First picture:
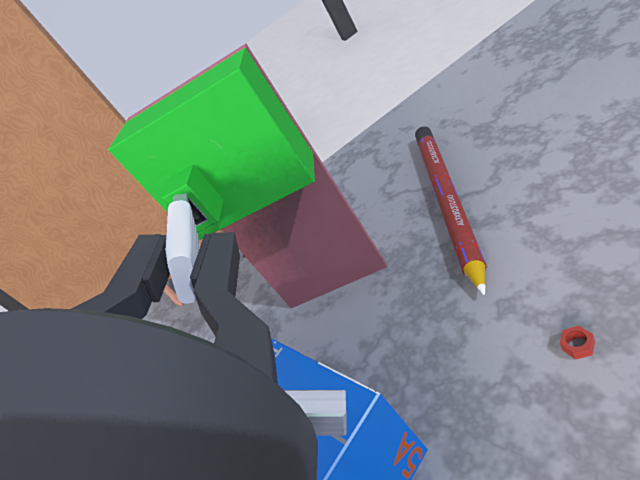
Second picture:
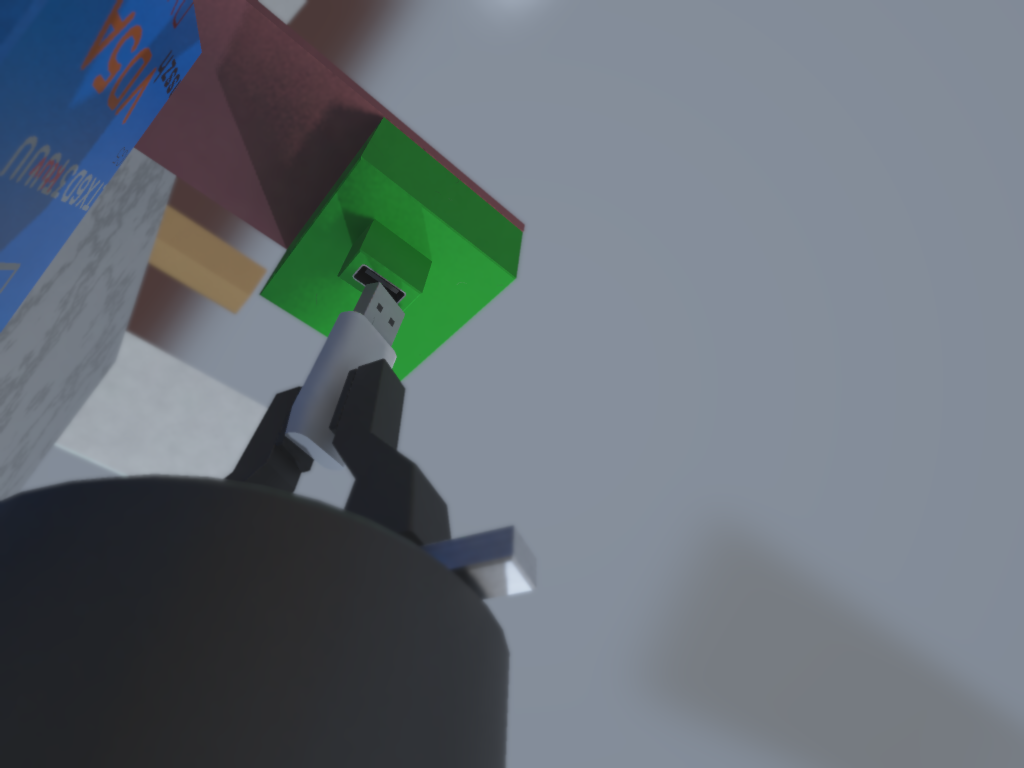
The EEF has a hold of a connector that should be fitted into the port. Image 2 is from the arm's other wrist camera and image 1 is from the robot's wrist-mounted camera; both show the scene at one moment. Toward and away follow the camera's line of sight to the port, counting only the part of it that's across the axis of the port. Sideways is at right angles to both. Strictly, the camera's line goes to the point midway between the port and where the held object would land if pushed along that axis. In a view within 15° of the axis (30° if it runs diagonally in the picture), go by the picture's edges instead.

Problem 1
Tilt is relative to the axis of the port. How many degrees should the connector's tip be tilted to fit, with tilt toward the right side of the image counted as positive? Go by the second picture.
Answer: -3°
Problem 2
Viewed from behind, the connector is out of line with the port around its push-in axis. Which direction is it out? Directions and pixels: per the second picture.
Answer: Clockwise
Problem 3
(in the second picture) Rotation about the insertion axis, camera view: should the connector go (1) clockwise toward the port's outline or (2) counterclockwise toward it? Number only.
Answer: 2
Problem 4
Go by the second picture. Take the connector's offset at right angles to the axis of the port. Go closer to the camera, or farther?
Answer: Closer.
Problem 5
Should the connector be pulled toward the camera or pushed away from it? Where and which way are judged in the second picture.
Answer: pulled
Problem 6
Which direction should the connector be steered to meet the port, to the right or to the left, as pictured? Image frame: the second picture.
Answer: It should be steered to the left.
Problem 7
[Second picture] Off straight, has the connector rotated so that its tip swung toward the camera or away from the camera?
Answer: Toward the camera
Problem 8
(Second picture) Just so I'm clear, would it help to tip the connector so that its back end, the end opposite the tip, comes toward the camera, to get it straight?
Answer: Yes
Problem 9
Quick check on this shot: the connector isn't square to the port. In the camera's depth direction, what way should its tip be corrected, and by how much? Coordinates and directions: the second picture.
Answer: Away from the camera, 13°
